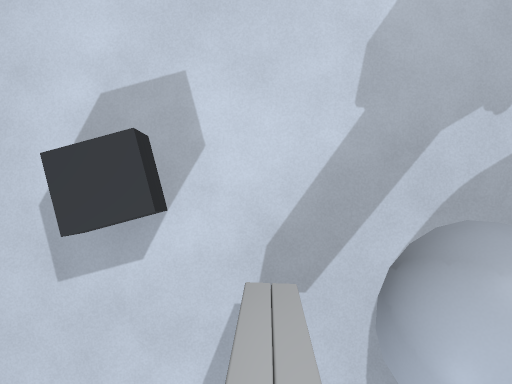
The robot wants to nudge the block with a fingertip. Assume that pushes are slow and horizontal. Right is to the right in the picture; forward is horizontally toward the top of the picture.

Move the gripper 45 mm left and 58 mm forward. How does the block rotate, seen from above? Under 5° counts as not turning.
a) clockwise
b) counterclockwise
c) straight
b
